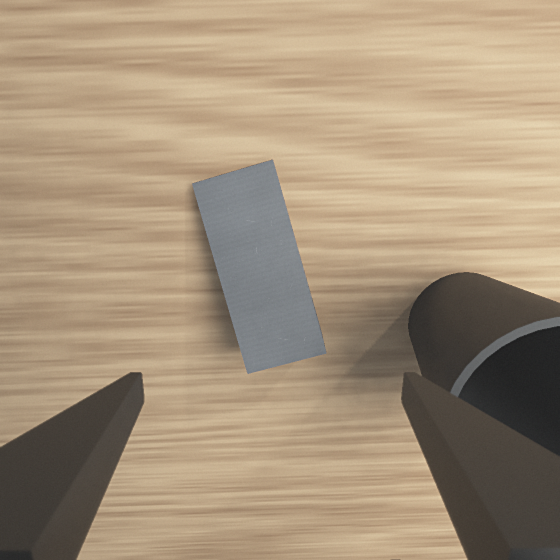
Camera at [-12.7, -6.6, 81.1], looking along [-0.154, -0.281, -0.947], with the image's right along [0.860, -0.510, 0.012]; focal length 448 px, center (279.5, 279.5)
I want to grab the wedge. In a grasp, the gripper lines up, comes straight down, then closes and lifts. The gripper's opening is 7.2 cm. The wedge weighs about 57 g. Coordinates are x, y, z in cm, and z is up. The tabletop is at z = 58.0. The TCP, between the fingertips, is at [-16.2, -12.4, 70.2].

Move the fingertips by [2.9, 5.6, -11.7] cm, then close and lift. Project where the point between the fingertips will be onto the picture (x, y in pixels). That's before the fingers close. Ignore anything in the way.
[264, 139]

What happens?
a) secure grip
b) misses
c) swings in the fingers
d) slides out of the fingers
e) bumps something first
b

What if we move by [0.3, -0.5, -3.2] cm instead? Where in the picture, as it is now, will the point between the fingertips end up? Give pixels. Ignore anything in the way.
[289, 342]

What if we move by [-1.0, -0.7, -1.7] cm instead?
[259, 387]

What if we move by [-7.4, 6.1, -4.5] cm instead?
[9, 284]

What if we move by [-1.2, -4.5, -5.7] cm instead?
[304, 404]

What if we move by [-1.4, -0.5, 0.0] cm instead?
[241, 421]

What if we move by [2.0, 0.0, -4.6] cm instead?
[319, 293]

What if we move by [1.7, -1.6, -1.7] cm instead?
[345, 370]

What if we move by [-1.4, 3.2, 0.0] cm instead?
[165, 320]
